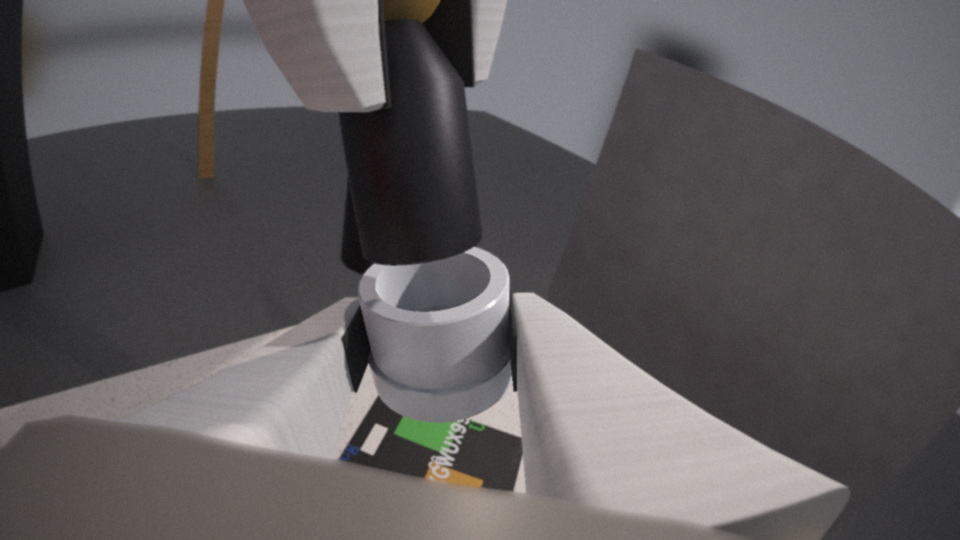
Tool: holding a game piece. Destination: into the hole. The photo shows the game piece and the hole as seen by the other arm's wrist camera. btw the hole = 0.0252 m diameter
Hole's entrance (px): [432, 277]
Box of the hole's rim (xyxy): [375, 249, 490, 311]
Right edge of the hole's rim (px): [489, 270]
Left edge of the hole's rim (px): [375, 283]
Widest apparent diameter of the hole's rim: 115 px
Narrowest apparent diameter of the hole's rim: 61 px
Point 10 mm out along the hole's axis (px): [428, 235]
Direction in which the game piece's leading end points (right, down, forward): [0.11, 0.93, 0.34]
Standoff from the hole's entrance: 11.6 mm
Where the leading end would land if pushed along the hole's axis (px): [428, 296]
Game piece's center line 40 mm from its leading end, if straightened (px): [403, 25]

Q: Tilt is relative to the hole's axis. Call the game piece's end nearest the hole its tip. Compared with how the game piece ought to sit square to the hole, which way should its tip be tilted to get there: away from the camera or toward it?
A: Away from the camera

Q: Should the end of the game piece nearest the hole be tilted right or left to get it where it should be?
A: left

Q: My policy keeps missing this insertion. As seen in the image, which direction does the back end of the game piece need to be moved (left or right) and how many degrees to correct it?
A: Right, 3 degrees

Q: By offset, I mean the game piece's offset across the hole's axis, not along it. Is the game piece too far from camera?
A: No

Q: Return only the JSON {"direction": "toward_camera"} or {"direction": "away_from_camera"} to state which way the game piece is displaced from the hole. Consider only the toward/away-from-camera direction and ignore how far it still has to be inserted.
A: {"direction": "toward_camera"}
